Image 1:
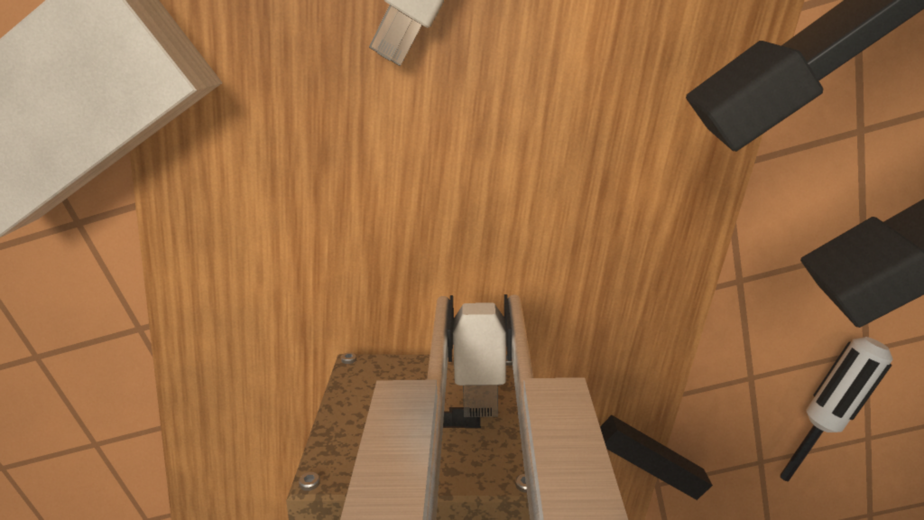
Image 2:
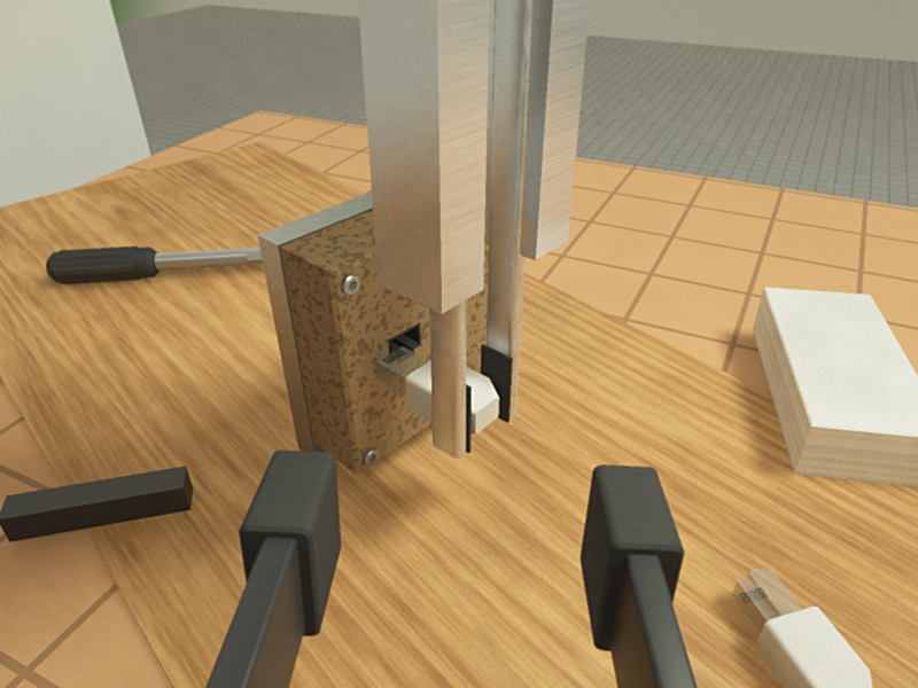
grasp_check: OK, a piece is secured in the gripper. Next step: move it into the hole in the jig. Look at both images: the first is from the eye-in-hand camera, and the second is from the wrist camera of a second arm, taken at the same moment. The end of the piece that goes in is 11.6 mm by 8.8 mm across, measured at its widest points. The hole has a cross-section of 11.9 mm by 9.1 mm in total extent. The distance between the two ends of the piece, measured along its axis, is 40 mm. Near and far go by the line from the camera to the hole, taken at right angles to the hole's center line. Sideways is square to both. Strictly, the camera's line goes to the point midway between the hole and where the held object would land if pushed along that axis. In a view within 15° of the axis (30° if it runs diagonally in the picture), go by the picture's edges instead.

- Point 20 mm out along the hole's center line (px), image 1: (460, 369)
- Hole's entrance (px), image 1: (459, 419)
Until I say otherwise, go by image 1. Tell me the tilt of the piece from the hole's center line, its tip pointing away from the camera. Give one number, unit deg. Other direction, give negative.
0
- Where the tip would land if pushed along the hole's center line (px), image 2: (389, 362)
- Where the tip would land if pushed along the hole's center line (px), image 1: (480, 412)
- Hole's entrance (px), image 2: (405, 342)
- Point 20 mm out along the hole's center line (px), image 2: (449, 367)
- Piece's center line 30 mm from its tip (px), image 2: (461, 400)
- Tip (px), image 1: (480, 411)
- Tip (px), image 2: (389, 362)
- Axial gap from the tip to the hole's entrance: 0.4 mm
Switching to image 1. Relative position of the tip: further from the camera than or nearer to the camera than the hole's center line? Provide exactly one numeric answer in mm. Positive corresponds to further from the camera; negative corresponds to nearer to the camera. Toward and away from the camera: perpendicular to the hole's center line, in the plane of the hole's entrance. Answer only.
4.2
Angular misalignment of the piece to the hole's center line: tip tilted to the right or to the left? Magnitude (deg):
Right, 3°
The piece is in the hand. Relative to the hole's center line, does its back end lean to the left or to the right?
Left
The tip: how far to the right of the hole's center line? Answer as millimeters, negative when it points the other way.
7.1
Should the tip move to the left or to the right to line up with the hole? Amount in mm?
Left, 7.1 mm
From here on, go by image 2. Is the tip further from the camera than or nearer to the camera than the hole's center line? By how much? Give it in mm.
Nearer, 2.0 mm
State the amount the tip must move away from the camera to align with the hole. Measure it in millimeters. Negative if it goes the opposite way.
2.0
